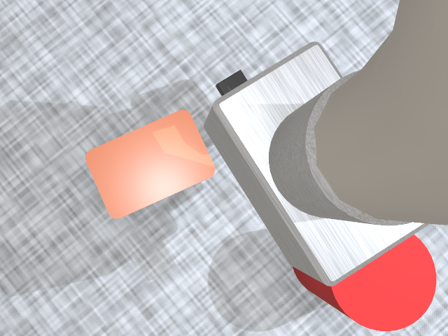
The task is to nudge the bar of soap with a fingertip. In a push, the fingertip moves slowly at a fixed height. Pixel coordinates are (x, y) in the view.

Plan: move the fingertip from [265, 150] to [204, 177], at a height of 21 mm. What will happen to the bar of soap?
It slides, and turns clockwise by about 5° (seen from above).
